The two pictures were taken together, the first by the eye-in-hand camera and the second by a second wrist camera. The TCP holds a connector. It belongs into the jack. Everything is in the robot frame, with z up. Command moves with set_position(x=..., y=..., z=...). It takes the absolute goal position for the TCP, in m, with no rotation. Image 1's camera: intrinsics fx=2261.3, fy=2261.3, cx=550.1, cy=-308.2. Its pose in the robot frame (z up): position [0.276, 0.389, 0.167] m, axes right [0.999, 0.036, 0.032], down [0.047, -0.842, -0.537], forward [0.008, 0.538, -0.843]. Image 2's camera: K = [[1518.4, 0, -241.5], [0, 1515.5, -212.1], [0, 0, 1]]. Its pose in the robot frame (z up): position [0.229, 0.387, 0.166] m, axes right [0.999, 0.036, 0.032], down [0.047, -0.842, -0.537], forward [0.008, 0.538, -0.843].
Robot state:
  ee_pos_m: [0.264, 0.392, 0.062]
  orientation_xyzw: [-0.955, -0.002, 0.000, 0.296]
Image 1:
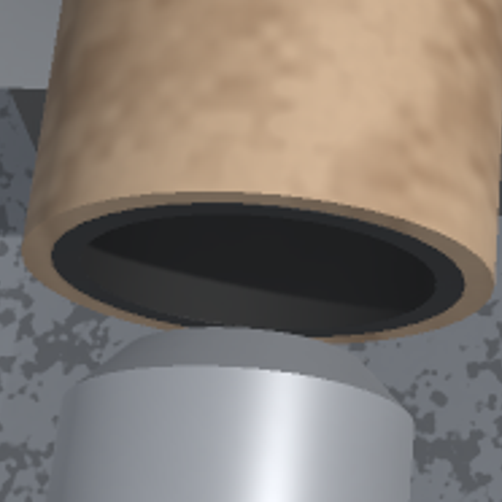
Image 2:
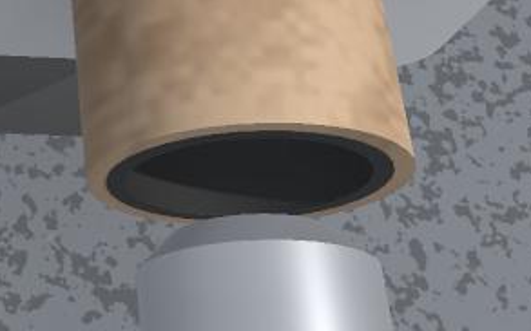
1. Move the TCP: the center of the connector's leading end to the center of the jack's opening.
set_position(x=0.264, y=0.396, z=0.062)
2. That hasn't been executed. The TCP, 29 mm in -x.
set_position(x=0.235, y=0.392, z=0.062)
